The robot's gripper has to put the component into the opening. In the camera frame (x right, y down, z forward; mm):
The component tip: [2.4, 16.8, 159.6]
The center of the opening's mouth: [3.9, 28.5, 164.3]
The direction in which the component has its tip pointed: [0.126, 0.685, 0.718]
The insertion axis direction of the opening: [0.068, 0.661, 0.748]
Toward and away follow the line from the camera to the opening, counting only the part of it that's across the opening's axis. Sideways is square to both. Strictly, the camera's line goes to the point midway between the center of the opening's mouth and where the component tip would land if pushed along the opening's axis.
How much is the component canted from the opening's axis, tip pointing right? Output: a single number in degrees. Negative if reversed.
3.2
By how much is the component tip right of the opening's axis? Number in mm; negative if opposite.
-0.4
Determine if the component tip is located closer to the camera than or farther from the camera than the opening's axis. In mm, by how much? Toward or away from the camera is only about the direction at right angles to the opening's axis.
farther, 5.7 mm
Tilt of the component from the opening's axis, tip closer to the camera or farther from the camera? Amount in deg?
closer, 2.4 degrees
